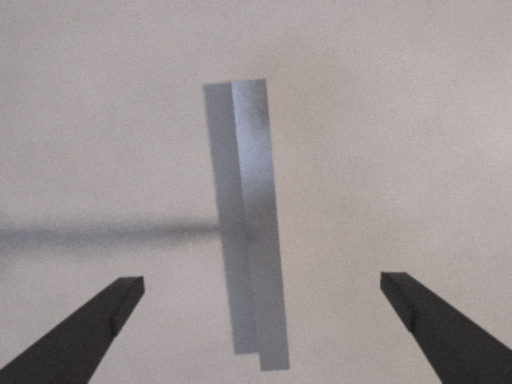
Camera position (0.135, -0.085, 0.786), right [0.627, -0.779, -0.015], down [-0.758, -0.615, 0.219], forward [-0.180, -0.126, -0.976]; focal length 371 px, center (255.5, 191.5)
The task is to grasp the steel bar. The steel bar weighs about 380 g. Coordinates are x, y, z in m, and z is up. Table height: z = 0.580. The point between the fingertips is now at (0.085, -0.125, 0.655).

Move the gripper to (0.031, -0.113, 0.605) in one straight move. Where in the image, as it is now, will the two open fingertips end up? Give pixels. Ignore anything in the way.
(96, 299) and (263, 296)

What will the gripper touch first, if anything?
Nothing

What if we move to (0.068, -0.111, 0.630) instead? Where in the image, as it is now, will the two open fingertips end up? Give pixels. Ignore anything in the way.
(114, 265) and (312, 261)

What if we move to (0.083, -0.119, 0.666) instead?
(119, 290) and (374, 286)

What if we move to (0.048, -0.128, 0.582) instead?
(150, 273) and (301, 271)

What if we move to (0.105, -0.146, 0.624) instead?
(227, 247) and (422, 243)
